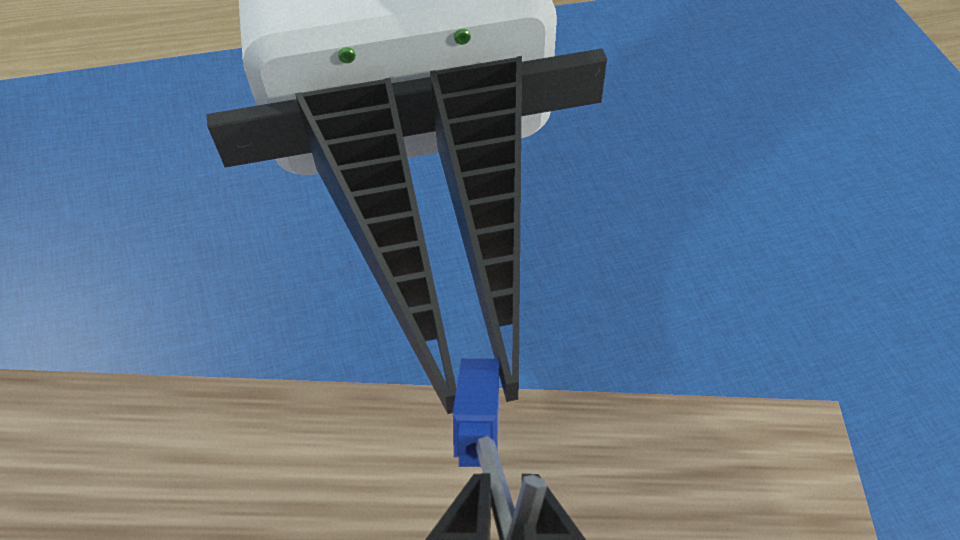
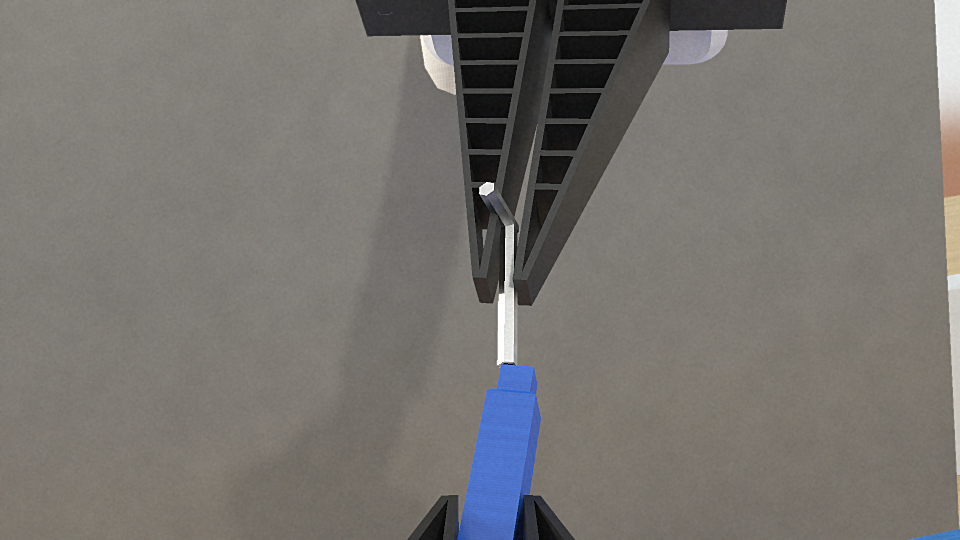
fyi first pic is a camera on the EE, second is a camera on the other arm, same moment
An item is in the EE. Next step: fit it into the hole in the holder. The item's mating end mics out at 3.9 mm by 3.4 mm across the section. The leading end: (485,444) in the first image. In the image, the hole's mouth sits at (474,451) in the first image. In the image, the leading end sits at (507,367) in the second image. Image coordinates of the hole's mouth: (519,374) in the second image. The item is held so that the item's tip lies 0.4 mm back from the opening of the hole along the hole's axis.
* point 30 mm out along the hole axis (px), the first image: (467,535)
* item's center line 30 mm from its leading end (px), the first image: (508,527)
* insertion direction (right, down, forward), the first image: [0.03, -0.26, 0.96]
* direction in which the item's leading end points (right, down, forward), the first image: [-0.12, -0.27, 0.96]
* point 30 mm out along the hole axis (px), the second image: (540,255)
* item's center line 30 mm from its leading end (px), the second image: (508,249)
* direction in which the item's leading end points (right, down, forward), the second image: [-0.03, 0.80, -0.61]
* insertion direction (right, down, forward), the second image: [-0.18, 0.80, -0.57]
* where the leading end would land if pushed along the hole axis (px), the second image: (507,368)
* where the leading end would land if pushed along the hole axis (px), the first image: (485,443)

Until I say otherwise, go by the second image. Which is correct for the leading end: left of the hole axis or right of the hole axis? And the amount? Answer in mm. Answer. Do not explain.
left, 2.7 mm

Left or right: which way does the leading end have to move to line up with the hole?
right

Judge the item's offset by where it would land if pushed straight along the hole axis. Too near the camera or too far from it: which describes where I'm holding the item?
Too near the camera.

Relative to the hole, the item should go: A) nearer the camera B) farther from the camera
B

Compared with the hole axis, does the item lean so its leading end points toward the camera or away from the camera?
toward

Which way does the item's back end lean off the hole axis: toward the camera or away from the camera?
away

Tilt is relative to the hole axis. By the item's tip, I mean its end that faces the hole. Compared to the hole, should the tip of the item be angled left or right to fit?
Left.

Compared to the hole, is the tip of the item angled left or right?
Right.

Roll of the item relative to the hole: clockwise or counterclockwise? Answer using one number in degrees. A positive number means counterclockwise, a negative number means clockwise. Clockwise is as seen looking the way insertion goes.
-13.9

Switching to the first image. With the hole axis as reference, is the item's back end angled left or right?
right

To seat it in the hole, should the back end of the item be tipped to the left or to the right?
left

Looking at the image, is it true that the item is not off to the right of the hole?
No
